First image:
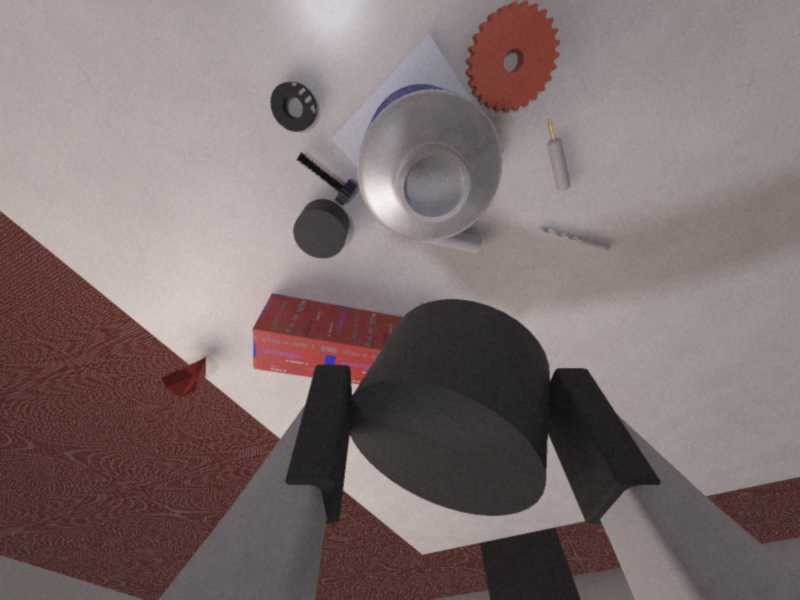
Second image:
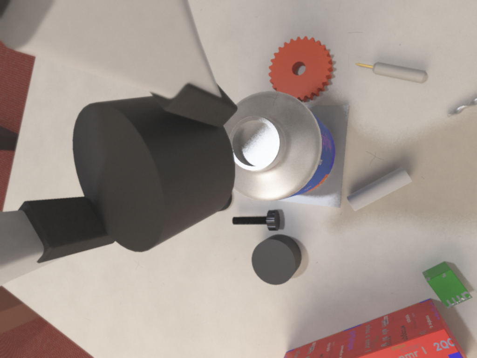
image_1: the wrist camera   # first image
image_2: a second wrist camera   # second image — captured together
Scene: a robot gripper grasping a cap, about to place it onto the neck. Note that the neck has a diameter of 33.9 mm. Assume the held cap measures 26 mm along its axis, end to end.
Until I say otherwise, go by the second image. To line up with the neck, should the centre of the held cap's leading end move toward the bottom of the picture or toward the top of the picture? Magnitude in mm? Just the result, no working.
up, 10.7 mm
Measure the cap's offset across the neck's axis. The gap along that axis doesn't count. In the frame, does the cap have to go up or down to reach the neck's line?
It has to go up in the frame.
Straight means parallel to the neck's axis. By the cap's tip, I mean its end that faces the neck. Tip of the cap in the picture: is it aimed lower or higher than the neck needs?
higher
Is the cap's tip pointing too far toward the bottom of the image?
No
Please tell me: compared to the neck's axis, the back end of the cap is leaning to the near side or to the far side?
far side
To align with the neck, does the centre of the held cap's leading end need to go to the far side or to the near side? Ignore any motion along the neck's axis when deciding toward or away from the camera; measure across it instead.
far side
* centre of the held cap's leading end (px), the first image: (464, 364)
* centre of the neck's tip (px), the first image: (434, 187)
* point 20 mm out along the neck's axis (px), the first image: (439, 202)
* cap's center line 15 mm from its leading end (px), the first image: (449, 410)
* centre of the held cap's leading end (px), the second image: (186, 157)
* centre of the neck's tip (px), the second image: (253, 143)
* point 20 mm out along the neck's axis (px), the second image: (240, 140)
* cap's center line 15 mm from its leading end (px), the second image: (148, 170)
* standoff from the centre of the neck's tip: 92.9 mm
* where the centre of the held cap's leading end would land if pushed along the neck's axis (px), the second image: (272, 165)
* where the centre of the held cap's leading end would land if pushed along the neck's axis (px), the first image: (430, 224)
